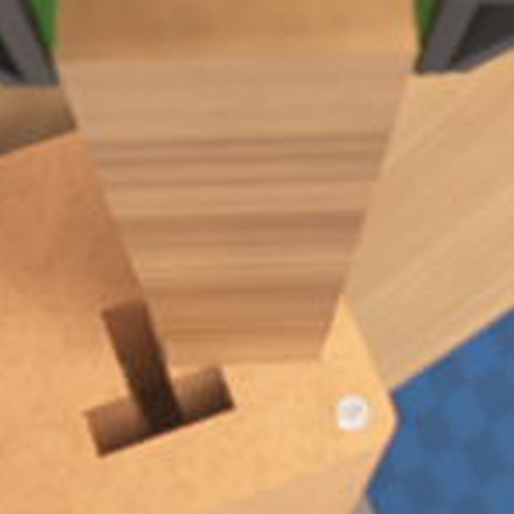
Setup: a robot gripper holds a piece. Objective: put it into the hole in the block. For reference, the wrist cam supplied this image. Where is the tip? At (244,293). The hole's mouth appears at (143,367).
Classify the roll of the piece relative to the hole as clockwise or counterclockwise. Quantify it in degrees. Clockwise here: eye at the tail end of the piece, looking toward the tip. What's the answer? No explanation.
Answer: 19 deg clockwise

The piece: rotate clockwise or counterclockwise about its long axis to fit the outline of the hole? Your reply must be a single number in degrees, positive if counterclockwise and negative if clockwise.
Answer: 19

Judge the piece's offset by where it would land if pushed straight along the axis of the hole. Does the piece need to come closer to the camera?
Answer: Yes.

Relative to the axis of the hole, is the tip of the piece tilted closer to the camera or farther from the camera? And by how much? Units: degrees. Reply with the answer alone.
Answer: 5 deg farther
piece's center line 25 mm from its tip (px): (242,244)
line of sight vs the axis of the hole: 16 deg
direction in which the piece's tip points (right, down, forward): [-0.03, 0.39, 0.92]
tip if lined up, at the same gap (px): (140,360)
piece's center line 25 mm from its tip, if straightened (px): (240,225)
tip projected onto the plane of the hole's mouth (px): (244,301)
